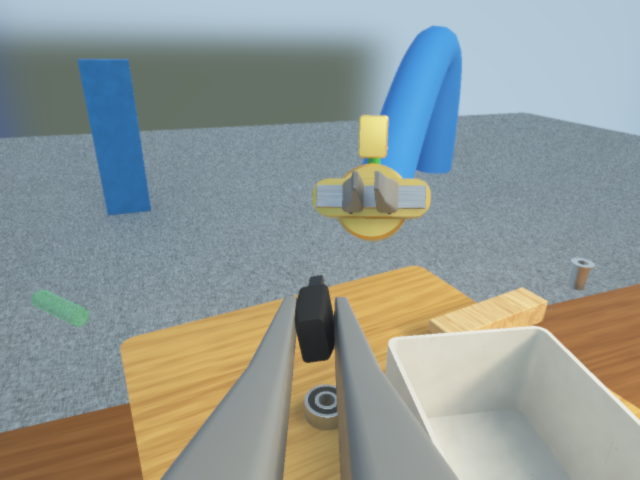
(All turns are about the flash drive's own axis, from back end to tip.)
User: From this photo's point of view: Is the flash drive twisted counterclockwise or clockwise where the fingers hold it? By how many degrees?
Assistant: Counterclockwise, 12°
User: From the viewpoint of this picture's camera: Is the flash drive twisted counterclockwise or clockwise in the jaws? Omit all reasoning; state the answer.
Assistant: Counterclockwise
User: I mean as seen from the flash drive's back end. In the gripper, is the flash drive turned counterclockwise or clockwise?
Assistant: Counterclockwise
